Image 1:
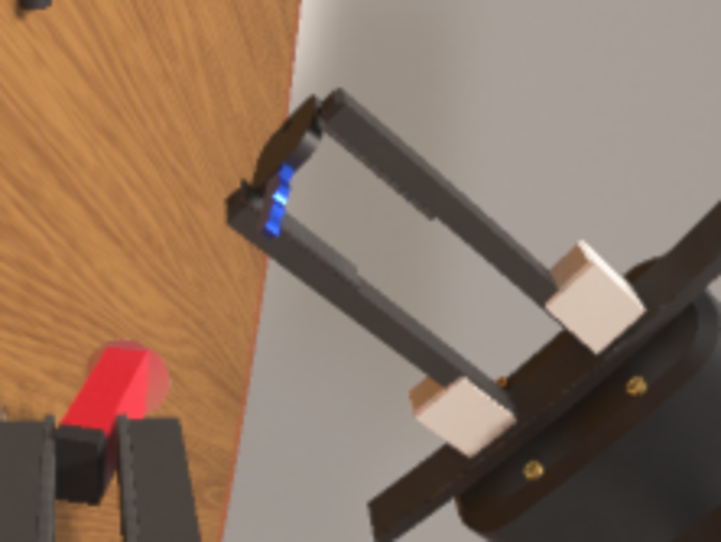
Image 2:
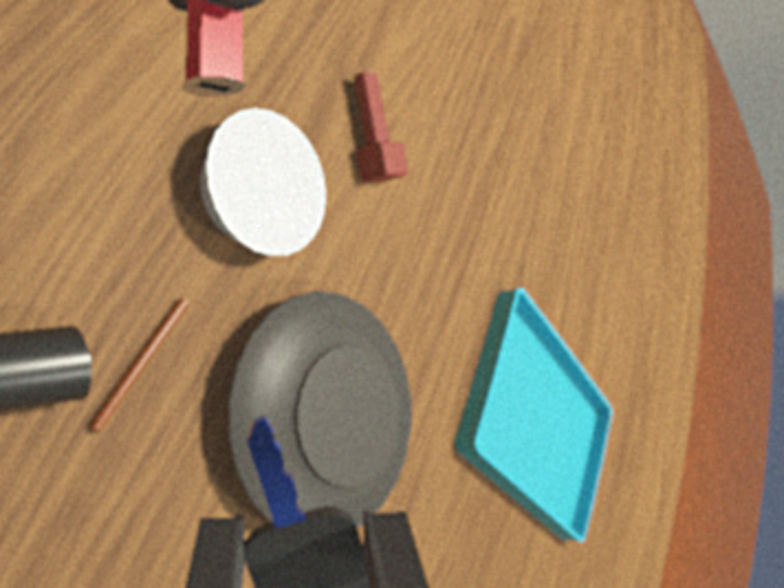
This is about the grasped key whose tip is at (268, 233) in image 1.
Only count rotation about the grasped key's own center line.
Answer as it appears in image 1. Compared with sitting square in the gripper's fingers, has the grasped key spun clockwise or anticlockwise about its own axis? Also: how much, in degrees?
Anticlockwise, 5°
